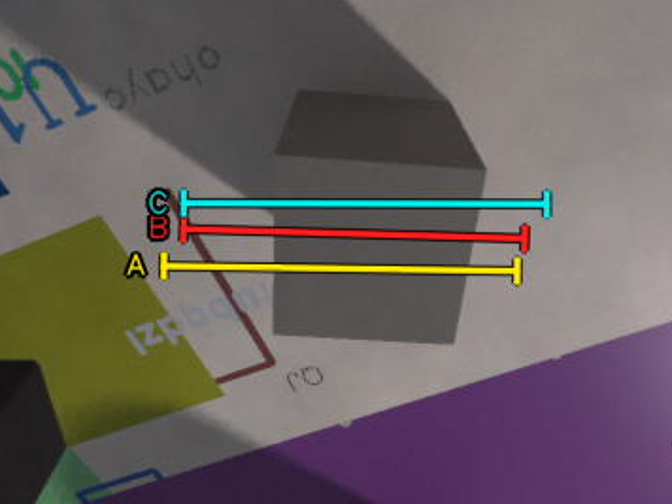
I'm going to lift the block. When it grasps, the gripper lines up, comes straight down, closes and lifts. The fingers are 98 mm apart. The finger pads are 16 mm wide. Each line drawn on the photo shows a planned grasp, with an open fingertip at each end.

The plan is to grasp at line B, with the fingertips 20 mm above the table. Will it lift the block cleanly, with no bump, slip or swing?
Yes.
